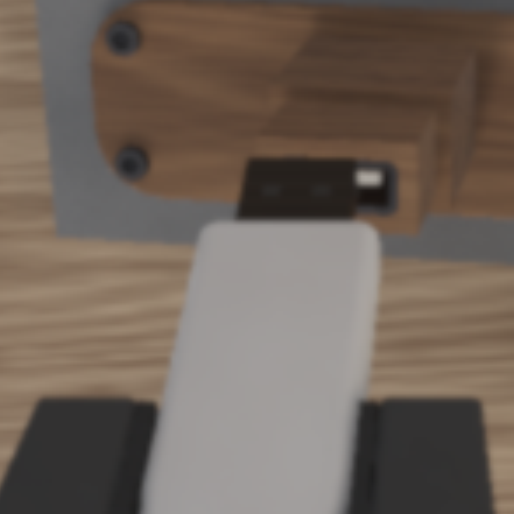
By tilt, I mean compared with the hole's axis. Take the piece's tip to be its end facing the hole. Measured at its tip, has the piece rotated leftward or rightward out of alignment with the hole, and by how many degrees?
Leftward, 6°
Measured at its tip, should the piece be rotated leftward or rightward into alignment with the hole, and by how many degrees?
Rightward, 6°
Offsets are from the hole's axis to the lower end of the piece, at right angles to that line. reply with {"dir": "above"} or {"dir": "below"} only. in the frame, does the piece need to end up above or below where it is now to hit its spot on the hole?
{"dir": "below"}
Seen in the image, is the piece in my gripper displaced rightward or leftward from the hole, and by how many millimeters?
Leftward, 1.5 mm
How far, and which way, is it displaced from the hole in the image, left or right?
1.5 mm left
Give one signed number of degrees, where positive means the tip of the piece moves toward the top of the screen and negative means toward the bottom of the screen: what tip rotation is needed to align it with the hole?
-20
